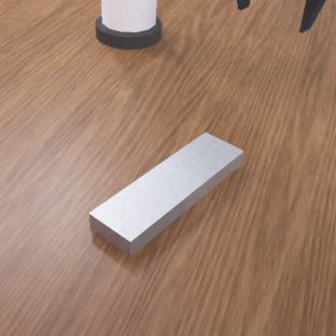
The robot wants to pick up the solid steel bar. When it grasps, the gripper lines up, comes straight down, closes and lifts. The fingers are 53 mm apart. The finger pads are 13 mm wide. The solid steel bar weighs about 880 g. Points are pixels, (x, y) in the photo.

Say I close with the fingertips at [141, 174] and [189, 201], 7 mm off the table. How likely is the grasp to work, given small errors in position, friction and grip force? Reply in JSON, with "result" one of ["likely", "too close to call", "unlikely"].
{"result": "too close to call"}
